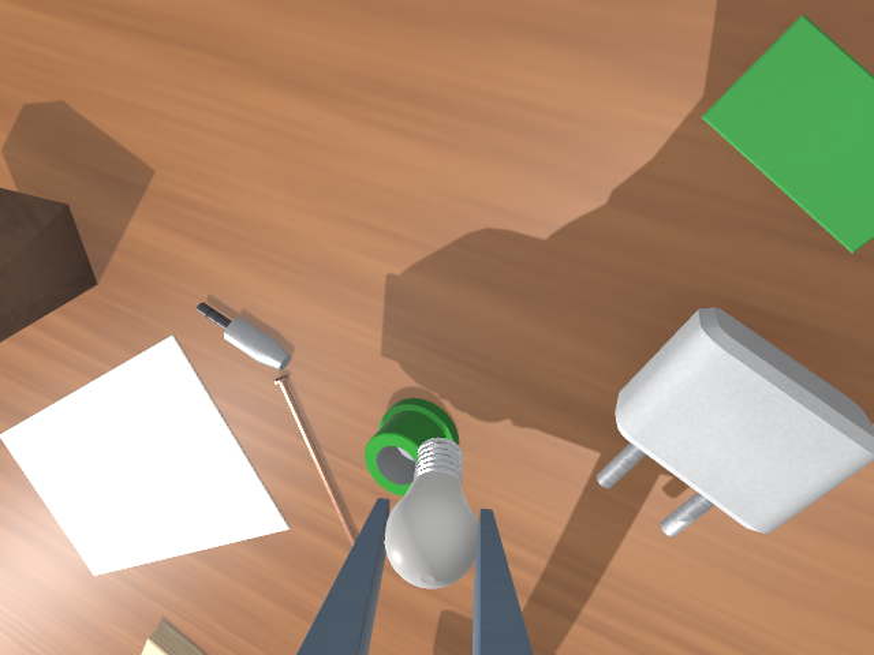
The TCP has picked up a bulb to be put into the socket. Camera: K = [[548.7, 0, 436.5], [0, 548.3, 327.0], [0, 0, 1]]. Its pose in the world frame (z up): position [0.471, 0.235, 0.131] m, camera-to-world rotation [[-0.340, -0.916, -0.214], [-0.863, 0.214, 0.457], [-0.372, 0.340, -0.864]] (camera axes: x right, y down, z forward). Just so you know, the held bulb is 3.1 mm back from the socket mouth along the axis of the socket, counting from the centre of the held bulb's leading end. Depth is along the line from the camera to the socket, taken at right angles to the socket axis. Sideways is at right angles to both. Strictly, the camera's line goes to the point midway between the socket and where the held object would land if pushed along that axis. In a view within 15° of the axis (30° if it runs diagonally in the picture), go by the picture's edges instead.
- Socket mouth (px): (396, 465)
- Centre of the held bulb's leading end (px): (440, 453)
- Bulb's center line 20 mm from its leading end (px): (434, 517)
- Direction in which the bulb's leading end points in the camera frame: [0.08, -0.53, 0.85]
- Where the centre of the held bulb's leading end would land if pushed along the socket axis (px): (444, 447)

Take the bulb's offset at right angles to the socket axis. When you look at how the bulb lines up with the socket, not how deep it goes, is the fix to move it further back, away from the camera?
Yes

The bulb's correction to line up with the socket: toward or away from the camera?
Away

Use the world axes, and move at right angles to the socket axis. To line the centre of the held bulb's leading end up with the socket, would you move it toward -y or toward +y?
+y

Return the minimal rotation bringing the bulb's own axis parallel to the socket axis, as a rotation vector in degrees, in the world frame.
[-12, 16, 0]

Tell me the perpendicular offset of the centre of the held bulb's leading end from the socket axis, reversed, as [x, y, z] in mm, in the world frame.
[-3.7, 16.8, 0.0]

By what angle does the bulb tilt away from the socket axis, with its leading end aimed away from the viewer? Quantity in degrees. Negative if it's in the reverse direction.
-1

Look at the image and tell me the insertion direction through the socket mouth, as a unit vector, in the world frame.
[0.00, 0.00, -1.00]

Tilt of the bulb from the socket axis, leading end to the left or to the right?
Left
